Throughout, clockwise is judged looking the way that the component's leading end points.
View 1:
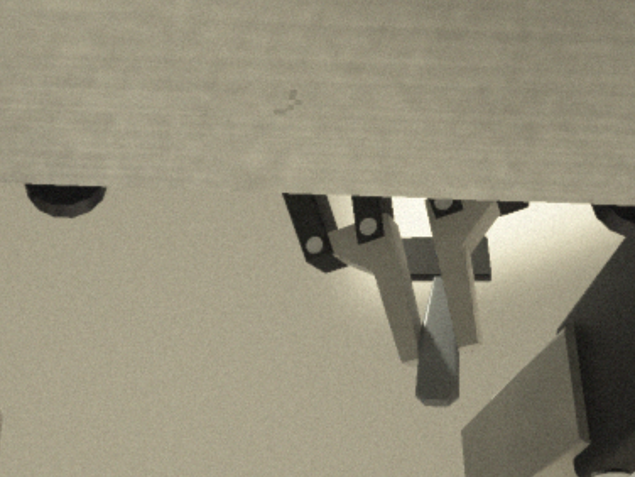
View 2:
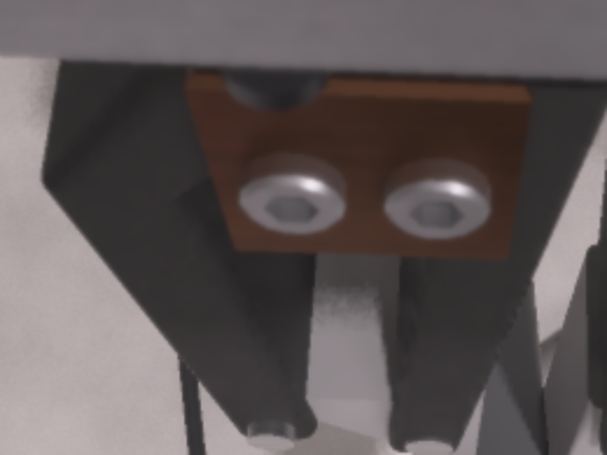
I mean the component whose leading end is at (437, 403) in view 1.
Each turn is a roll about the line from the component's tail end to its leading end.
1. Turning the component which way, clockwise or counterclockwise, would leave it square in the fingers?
Clockwise
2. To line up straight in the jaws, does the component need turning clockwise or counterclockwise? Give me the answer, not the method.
Clockwise
